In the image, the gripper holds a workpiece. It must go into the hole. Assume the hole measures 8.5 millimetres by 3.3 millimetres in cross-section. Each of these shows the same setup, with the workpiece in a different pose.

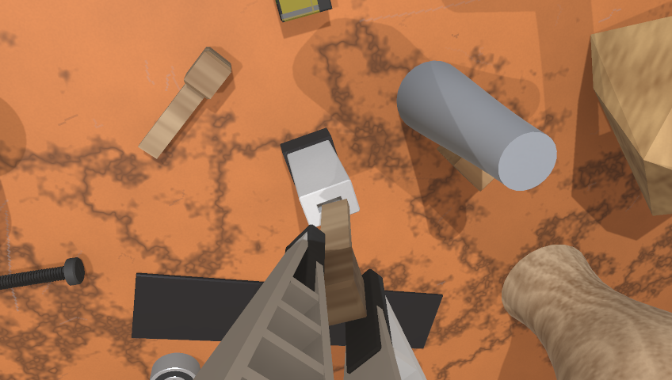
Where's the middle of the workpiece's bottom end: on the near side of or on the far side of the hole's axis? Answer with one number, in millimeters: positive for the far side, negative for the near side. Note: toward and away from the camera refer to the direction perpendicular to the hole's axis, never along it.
-4.4

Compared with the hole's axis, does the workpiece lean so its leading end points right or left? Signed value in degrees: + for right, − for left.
11

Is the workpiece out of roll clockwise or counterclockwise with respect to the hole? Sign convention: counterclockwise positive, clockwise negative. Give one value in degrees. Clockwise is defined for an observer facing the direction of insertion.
0

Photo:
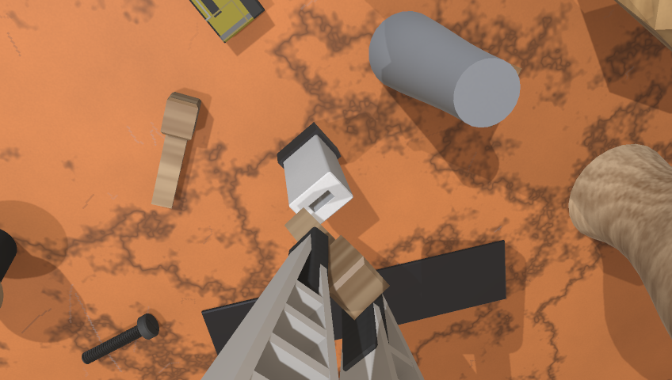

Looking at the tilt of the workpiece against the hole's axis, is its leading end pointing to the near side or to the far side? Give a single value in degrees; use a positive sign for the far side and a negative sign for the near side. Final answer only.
3

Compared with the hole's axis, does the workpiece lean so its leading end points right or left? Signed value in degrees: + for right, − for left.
-15

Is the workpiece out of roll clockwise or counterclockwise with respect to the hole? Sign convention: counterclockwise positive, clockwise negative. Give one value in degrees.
-3

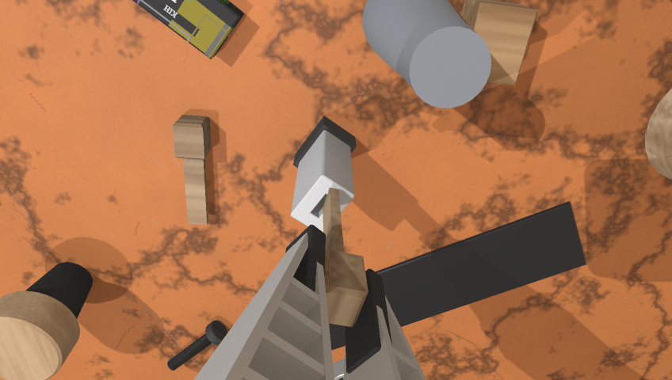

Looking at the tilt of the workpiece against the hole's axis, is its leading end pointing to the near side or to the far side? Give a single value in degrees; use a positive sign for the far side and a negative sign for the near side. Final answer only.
-4

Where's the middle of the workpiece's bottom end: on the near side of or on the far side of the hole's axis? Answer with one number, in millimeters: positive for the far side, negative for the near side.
-3.7

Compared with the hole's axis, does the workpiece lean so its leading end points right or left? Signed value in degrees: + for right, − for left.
-2

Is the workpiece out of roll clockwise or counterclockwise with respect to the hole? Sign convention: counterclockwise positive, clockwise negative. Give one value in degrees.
21

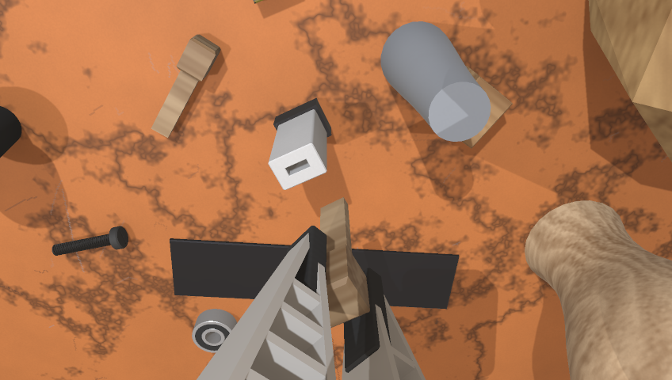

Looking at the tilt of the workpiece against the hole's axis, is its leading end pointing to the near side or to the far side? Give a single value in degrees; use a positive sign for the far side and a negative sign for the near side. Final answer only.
0

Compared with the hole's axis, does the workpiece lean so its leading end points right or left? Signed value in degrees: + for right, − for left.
0

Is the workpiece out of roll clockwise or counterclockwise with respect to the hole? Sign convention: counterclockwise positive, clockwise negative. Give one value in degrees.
3
